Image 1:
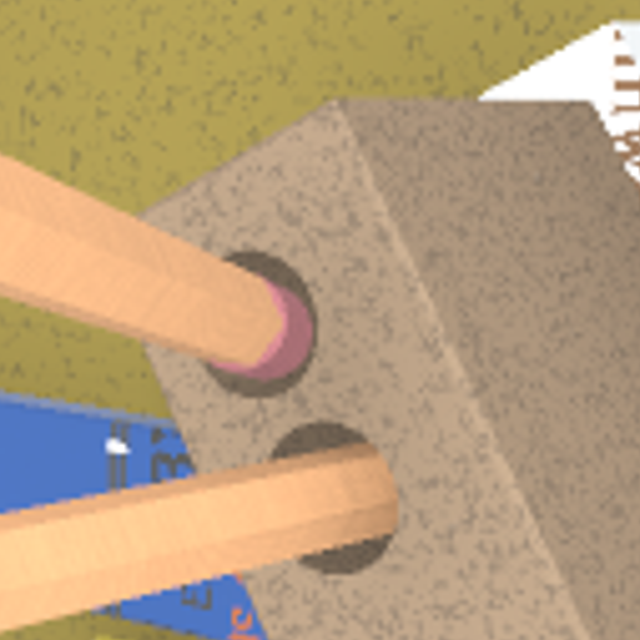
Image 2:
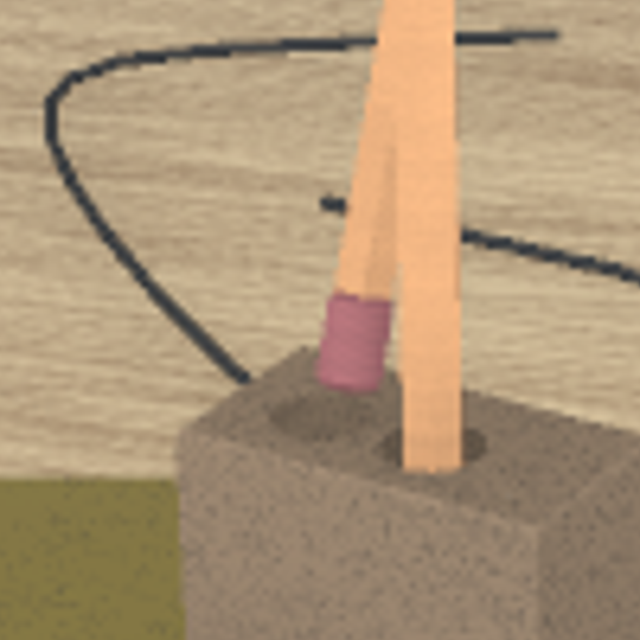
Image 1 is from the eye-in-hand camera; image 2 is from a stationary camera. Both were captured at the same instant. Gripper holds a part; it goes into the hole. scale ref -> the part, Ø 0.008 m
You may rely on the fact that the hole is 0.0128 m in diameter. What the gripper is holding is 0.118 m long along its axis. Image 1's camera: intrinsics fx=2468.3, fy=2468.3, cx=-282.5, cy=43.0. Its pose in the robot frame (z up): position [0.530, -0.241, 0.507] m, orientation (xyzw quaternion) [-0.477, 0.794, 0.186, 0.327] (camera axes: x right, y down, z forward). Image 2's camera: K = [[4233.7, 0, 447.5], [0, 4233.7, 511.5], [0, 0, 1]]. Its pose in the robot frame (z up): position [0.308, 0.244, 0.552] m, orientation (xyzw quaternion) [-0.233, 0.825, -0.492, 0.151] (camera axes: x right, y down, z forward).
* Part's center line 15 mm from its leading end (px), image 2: (367, 266)
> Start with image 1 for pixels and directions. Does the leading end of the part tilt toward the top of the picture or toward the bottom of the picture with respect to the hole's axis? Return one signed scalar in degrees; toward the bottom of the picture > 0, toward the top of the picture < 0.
+6.6
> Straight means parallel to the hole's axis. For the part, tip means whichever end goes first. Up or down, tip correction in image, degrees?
Up 6.6°
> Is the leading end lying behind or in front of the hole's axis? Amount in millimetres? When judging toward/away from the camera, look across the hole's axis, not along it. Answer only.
In front, 3.2 mm
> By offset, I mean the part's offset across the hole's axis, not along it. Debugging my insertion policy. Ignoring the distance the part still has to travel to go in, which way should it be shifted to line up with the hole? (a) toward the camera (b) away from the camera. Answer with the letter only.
b
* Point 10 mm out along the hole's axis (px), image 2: (320, 342)
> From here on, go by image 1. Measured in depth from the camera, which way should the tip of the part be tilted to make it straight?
Toward the camera
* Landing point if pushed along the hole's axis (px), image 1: (285, 329)
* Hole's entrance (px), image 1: (252, 324)
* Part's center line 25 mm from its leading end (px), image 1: (192, 303)
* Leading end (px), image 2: (346, 389)
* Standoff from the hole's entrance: 3.0 mm
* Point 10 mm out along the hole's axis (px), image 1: (186, 332)
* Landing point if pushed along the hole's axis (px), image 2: (347, 411)
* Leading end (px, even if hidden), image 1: (266, 332)
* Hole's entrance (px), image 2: (322, 417)
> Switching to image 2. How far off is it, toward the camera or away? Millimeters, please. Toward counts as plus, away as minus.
-1.3 mm
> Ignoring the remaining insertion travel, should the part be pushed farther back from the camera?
No.
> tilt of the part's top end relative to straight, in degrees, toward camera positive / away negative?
-17.9°
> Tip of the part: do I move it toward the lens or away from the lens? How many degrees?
Away from the lens, 17.9°
